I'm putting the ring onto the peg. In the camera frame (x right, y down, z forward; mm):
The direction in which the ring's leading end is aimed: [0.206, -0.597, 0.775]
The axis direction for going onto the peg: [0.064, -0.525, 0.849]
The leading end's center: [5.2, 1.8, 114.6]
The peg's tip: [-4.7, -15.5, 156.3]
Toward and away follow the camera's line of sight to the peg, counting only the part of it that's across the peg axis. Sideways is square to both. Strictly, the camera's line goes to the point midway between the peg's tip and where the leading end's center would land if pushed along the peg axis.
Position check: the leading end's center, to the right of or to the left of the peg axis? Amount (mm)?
right, 11.9 mm
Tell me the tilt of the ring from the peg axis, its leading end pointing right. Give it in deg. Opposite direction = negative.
8
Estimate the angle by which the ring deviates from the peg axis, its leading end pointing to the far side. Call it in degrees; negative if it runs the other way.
-7
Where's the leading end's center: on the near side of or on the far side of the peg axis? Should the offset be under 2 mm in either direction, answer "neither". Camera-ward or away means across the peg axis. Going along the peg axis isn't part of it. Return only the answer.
near side
